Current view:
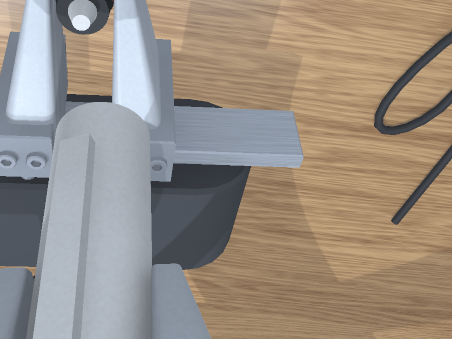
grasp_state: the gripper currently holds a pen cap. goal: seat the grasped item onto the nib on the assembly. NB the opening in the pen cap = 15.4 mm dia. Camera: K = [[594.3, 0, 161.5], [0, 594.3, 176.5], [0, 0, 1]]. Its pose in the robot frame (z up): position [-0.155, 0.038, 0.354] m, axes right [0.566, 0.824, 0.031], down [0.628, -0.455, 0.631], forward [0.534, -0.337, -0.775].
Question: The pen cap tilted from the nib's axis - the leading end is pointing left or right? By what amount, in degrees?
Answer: 0.0°
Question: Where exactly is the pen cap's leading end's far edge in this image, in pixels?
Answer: (99, 169)
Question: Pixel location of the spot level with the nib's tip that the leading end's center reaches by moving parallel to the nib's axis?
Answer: (109, 30)
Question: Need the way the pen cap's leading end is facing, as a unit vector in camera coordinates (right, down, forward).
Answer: [-0.03, -0.72, 0.69]
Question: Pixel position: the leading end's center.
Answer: (103, 137)
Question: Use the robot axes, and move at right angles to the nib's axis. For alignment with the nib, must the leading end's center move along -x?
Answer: yes
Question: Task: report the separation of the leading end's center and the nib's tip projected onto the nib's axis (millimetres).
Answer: 37.7 mm
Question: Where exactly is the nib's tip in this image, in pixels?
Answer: (81, 22)
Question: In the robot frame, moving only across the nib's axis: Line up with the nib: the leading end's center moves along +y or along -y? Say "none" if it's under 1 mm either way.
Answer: -y
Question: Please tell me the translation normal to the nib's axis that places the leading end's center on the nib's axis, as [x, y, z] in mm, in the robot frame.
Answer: [-5.6, -4.2, 0.3]
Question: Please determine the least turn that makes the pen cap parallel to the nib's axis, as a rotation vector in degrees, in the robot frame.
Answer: [0, 0, 0]
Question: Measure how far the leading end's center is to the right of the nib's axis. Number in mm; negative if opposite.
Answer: 6.9
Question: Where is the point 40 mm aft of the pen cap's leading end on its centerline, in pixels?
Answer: (91, 318)
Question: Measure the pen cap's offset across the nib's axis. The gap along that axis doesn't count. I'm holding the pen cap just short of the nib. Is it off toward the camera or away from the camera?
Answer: It's off away from the camera.
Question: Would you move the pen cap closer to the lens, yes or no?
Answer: Yes
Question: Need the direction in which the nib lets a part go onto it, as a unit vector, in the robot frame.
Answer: [-0.10, 0.08, -0.99]
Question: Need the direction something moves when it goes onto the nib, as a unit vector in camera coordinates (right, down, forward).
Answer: [-0.03, -0.72, 0.69]
